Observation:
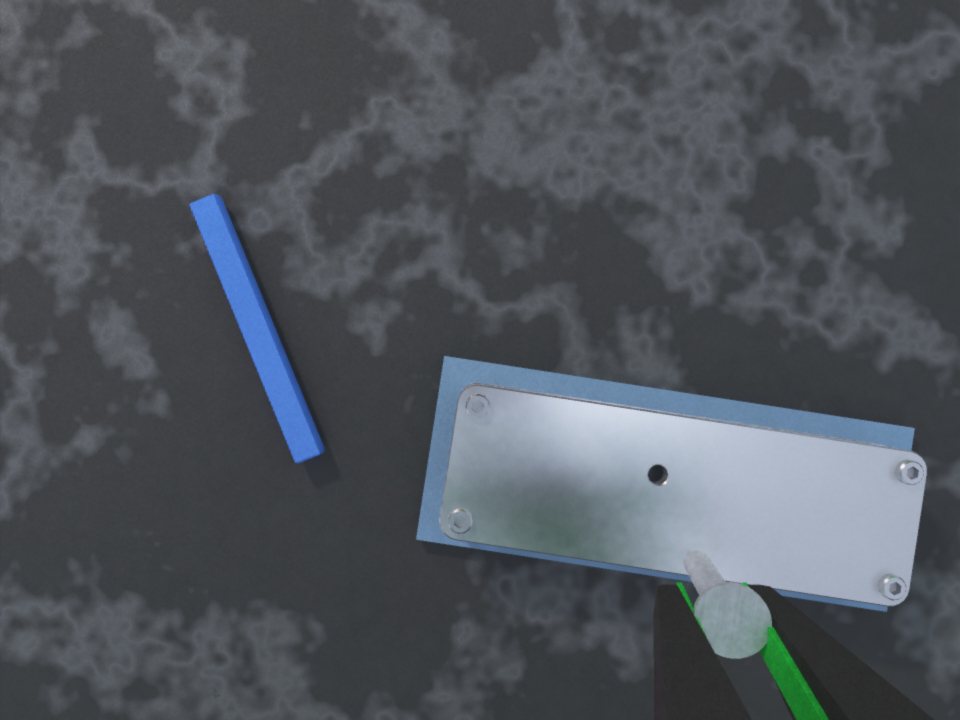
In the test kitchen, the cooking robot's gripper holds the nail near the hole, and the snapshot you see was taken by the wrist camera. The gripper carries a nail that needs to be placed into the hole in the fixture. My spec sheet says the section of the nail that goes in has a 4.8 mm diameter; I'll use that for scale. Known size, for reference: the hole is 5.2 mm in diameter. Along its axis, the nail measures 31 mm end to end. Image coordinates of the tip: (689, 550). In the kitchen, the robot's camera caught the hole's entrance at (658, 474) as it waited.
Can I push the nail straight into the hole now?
Not yet. Swing the nail's tail end 9.5° right, pivoting on its tip. Move the nail 4.7 mm right and 8.1 mm toward the top of the picture. Then slide it straight in.
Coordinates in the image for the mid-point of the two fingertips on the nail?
(708, 594)
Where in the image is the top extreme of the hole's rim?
(658, 464)
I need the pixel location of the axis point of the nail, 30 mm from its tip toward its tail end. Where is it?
(730, 618)
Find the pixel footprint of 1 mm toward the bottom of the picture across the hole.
3.9
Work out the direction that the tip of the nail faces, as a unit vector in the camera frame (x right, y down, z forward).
[0.17, 0.01, 0.99]
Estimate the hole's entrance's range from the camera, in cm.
15.6 cm
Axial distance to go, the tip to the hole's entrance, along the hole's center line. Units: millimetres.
34.5 mm
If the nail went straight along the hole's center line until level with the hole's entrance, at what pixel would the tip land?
(640, 506)
